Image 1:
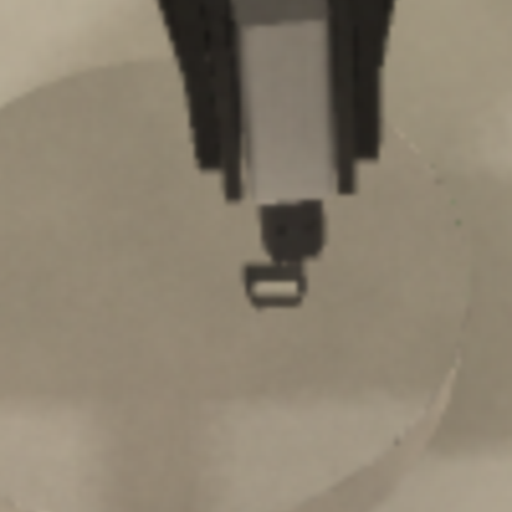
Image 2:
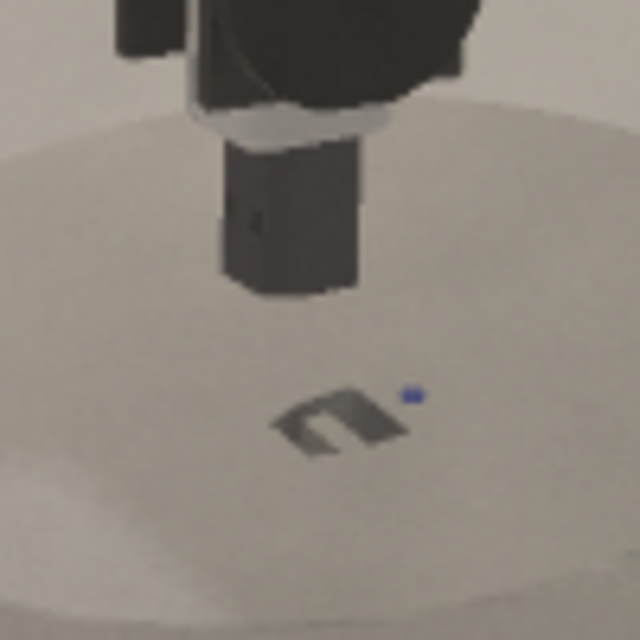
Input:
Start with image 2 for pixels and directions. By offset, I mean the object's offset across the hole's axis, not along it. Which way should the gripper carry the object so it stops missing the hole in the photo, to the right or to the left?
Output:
It should carry it to the right.
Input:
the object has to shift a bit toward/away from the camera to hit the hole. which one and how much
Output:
away, 3.9 mm
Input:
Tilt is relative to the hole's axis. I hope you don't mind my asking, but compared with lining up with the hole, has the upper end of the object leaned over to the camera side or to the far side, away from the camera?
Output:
Far side
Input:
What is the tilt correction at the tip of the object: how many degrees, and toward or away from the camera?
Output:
6° away from the camera
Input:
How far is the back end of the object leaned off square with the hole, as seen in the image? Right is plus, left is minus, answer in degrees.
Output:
5°
